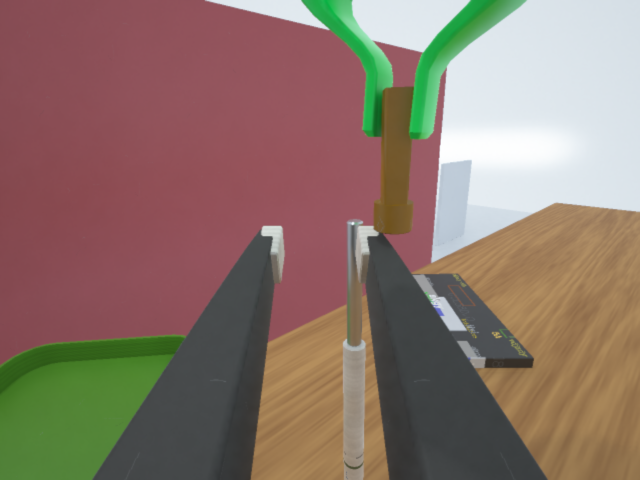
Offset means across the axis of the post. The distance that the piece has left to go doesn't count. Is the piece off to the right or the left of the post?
It's off to the right.
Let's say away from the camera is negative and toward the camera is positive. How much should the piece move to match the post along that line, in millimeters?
-18.1 mm
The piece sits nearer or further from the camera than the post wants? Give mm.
Nearer, 18.1 mm.
